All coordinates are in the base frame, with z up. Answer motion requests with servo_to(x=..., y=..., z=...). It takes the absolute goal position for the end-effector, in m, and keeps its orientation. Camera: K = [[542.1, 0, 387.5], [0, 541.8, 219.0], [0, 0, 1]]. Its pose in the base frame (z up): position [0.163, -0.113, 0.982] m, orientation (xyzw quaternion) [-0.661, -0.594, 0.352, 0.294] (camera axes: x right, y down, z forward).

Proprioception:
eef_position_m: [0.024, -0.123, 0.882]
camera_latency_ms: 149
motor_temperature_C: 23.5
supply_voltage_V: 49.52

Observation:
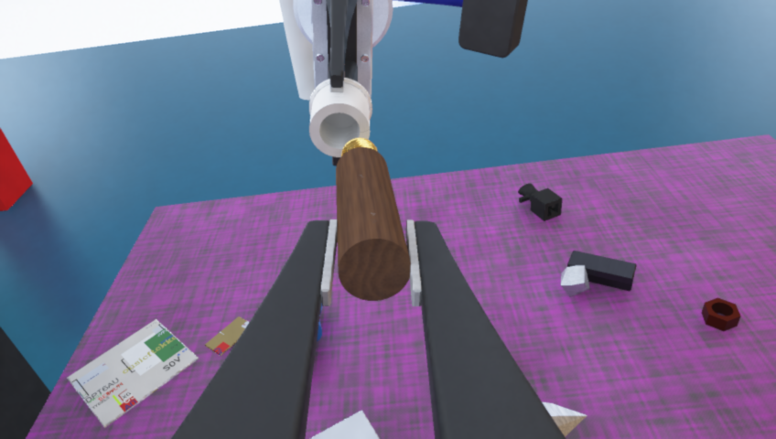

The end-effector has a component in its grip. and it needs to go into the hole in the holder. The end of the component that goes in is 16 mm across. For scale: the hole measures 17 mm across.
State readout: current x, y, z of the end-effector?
[0.024, -0.123, 0.882]
